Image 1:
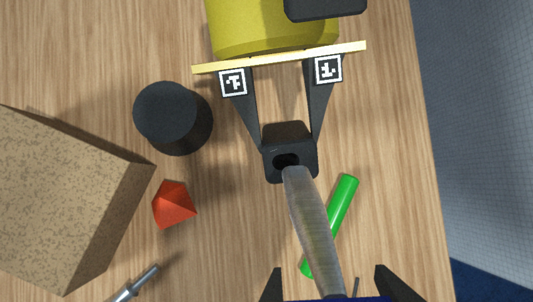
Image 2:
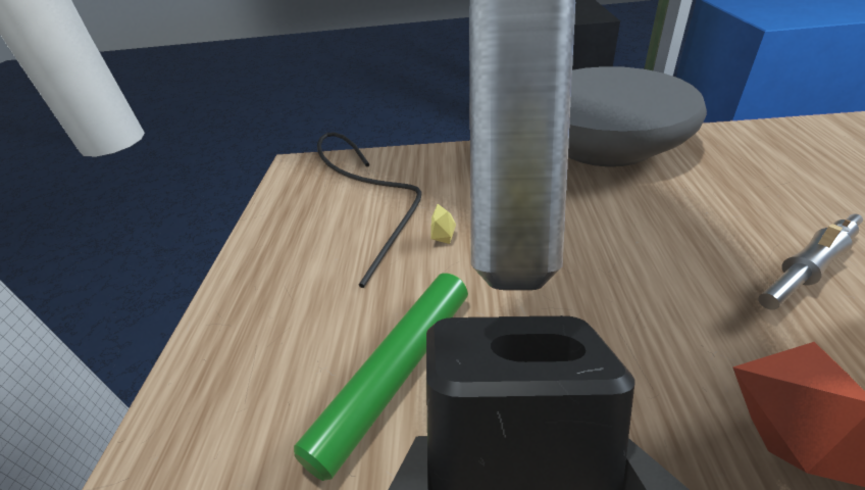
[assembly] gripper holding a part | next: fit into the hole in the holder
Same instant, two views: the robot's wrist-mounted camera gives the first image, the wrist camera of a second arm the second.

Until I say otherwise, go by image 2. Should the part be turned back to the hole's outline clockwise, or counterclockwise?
counterclockwise
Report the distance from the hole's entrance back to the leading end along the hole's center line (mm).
12 mm
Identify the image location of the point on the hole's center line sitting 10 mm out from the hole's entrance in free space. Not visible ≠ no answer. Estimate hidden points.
[540, 297]
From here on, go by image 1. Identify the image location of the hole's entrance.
[285, 161]
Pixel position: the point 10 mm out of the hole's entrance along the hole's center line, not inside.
[287, 167]
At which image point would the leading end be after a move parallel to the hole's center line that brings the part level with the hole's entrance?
[292, 163]
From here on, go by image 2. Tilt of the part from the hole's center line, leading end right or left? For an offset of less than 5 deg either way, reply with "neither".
neither
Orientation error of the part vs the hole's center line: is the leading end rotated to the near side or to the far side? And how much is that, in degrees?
Far side, 1 deg
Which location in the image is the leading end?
[515, 284]
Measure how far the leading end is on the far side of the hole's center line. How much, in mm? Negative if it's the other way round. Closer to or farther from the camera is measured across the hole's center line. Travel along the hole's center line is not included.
+1
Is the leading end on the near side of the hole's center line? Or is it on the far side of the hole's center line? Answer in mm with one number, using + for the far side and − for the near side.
+1
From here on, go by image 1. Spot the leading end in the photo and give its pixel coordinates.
[294, 170]
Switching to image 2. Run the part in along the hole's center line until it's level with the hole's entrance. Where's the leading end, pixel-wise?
[513, 343]
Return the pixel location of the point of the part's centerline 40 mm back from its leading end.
[520, 53]
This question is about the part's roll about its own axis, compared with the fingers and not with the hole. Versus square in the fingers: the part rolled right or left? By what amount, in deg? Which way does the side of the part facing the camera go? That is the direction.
0 deg
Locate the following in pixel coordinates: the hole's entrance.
[537, 347]
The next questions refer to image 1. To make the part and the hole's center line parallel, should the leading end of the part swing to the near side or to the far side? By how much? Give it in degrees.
0 deg
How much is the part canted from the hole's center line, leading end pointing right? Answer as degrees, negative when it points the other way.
-1
